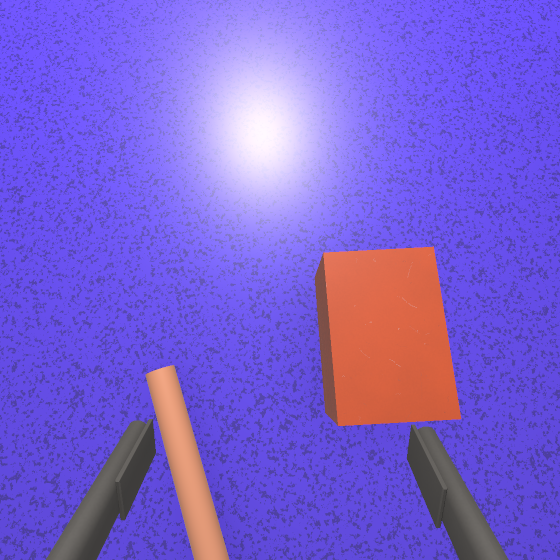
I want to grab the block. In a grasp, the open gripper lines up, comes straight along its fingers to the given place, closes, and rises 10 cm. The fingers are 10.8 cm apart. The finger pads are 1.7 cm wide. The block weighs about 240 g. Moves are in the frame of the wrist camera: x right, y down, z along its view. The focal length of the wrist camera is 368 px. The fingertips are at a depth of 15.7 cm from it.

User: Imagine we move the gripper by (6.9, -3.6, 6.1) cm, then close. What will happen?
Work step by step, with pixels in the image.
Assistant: Open fingertips: (306, 330) and (490, 334)
Their height above the table: 1.8 cm
Way in: clear.
The fingers overlap it by 4.6 cm from their tips.
Width at the pads: 5.7 cm
Once gripped, the pads press on it head-on.
Weight: about 240 g
Center of mass: (375, 336)
The pads can hold that.
Answer: It's held firmly, and lifts cleanly.

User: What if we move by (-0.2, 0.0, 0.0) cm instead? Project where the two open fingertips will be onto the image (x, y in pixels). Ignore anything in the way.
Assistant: (150, 435) and (404, 441)

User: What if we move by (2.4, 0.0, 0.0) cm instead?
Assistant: (211, 435) and (465, 441)

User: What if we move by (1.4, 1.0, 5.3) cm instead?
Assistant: (211, 414) and (400, 418)

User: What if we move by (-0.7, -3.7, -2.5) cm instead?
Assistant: (113, 361) and (414, 367)

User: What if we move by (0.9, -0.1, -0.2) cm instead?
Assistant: (173, 434) and (430, 439)

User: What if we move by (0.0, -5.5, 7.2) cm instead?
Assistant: (194, 299) and (368, 302)

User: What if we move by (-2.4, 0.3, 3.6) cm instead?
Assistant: (131, 412) and (337, 416)

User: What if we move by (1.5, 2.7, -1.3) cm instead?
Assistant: (182, 518) and (459, 524)
